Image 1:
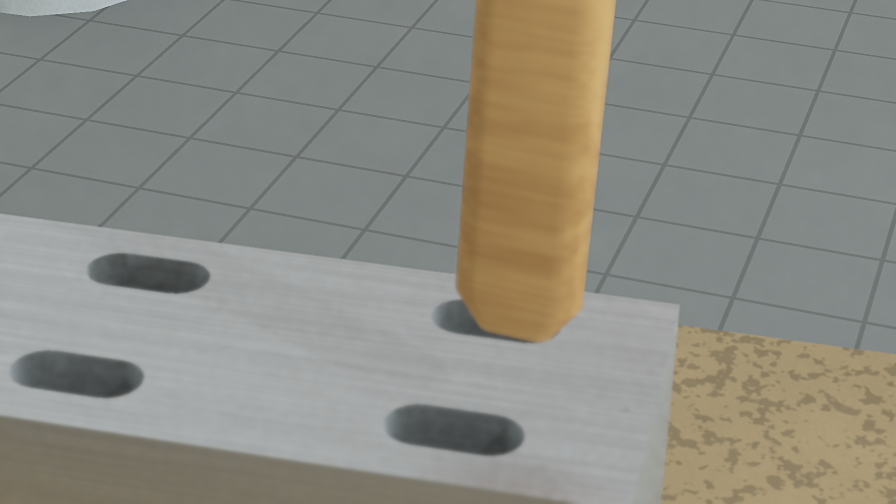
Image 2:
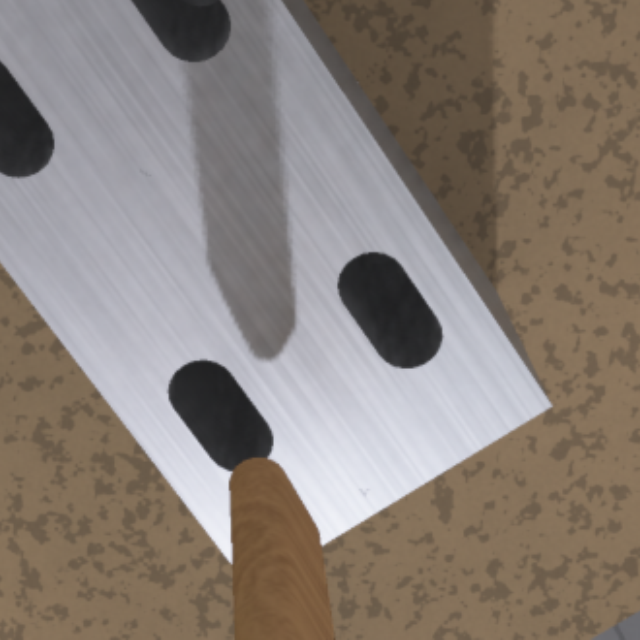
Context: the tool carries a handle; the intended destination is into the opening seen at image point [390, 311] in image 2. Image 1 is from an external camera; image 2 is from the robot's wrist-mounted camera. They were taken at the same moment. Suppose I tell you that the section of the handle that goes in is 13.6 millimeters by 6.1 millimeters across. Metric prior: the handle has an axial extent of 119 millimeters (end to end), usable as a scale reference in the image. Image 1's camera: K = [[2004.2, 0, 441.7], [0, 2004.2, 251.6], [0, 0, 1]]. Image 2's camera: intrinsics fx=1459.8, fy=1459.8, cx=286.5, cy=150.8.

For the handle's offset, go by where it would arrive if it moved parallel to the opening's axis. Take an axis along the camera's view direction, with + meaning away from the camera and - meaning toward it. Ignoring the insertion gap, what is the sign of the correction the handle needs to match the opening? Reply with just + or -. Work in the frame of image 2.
-
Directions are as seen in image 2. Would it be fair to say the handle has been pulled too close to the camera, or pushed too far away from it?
pushed
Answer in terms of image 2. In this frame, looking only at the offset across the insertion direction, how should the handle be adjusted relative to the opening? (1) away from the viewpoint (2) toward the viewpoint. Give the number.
2
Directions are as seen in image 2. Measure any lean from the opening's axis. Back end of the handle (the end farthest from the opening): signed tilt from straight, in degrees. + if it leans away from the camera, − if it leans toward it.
2°
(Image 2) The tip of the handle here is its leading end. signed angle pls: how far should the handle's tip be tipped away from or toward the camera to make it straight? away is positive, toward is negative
+2°
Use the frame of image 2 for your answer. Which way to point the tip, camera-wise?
Away from the camera.
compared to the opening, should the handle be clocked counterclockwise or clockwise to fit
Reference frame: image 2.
counterclockwise
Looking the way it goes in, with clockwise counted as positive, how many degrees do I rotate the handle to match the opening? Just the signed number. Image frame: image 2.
-6
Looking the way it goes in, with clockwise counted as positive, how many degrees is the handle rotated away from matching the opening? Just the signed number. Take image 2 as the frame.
+6
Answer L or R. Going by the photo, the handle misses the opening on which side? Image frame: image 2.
L
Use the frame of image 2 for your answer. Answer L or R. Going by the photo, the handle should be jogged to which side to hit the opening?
R
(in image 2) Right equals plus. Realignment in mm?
15.8 mm
